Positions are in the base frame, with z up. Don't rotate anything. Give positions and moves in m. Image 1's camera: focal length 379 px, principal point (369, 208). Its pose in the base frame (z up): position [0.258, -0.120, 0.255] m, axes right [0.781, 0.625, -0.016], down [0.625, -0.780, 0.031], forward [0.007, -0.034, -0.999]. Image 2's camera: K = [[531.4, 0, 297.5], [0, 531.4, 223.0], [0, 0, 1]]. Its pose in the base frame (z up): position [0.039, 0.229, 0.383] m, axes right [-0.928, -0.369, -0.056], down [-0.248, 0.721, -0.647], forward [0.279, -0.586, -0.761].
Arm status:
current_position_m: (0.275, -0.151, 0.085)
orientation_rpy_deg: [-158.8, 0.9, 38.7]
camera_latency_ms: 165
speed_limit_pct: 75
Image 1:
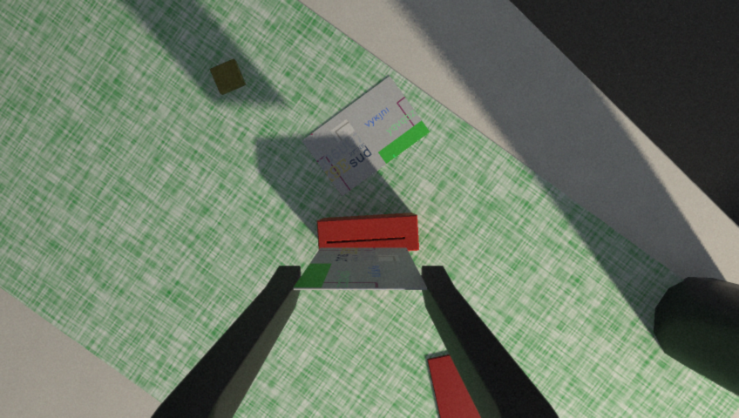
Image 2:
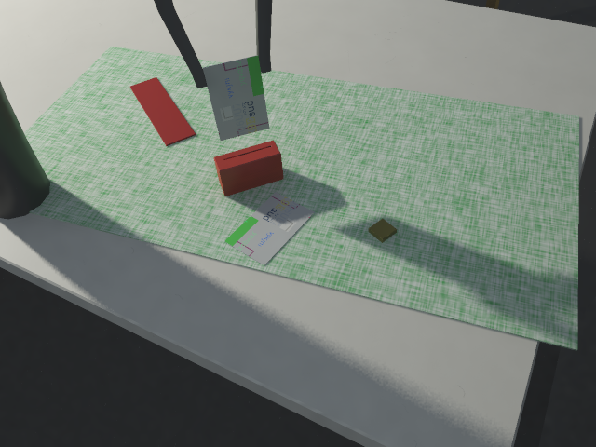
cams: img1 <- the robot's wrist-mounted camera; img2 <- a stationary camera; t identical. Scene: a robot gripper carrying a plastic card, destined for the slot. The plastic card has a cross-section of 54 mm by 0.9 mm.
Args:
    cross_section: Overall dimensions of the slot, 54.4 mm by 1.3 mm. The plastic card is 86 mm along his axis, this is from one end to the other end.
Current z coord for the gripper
0.085
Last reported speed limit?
75%
